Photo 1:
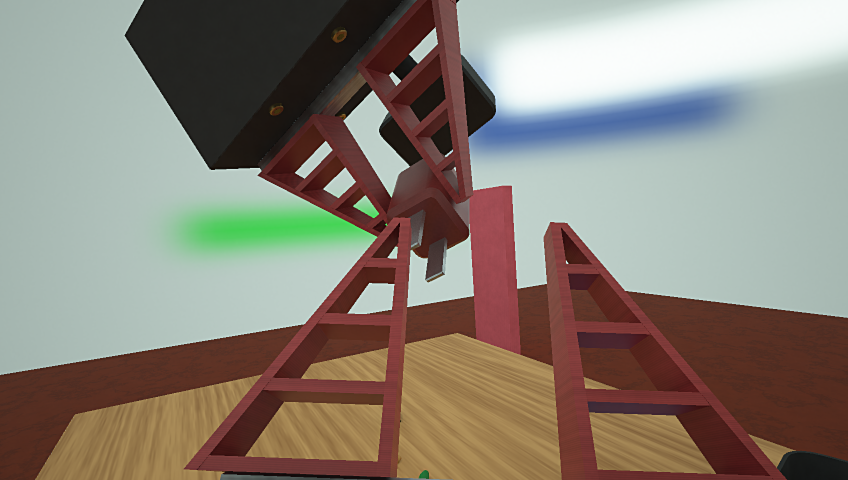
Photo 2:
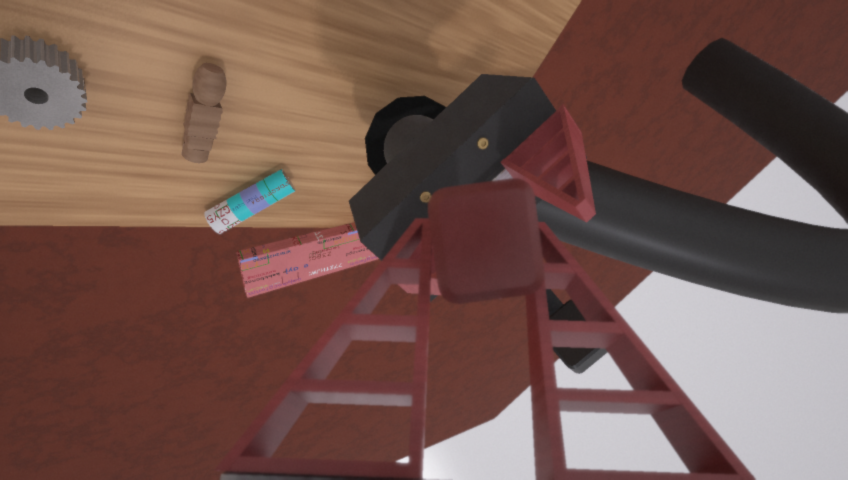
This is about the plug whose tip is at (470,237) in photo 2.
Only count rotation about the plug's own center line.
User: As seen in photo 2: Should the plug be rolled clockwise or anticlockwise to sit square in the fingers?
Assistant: Clockwise
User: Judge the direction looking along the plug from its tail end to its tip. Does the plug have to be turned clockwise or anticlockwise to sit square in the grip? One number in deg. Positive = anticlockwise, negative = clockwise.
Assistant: -9
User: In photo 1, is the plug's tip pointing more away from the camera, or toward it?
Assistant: Toward
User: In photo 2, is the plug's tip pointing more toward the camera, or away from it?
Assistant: Away
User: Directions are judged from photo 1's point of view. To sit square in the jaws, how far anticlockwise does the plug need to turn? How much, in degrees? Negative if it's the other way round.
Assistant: 9
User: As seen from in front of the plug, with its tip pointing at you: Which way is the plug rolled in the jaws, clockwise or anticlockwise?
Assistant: Clockwise
